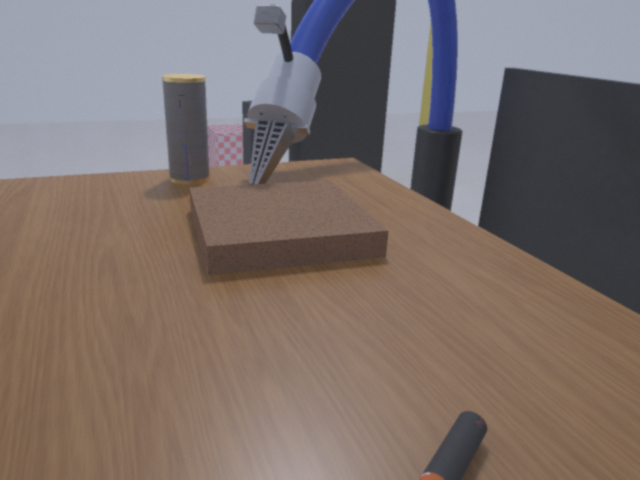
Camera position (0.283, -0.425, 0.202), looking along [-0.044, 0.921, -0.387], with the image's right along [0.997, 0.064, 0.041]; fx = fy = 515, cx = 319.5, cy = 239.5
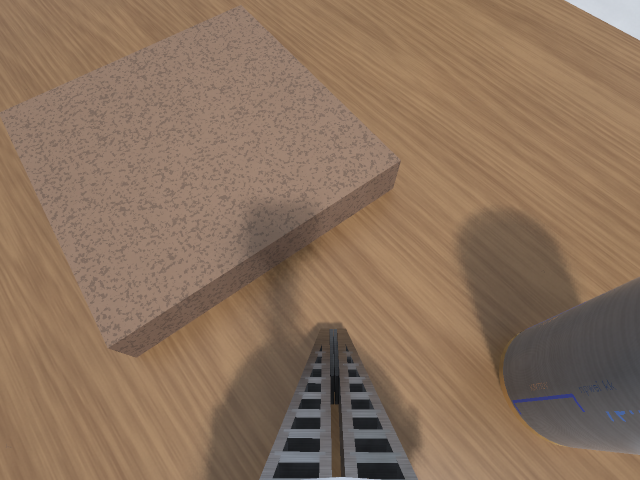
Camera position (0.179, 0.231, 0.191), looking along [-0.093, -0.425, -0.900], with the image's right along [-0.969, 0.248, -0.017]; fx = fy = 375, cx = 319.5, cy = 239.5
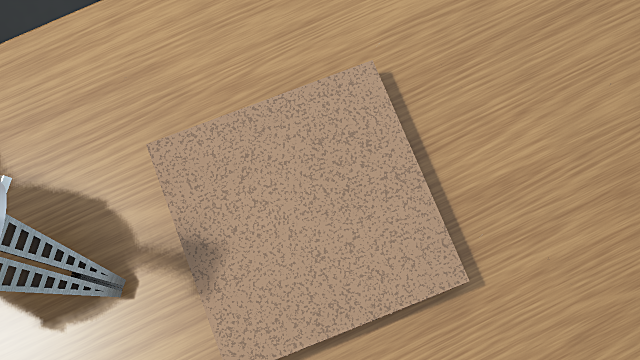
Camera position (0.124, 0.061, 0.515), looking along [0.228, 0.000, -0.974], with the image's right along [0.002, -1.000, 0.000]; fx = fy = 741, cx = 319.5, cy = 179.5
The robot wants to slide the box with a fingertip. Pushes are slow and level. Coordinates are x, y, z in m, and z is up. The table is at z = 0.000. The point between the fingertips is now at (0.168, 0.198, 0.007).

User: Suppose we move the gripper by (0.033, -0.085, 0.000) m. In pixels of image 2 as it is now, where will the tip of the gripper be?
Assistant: (237, 209)

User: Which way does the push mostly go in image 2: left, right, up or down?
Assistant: up

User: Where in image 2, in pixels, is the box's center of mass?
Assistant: (197, 151)

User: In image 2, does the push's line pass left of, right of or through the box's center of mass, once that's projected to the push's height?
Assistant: Through it

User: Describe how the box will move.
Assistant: It slides along with almost no turn.
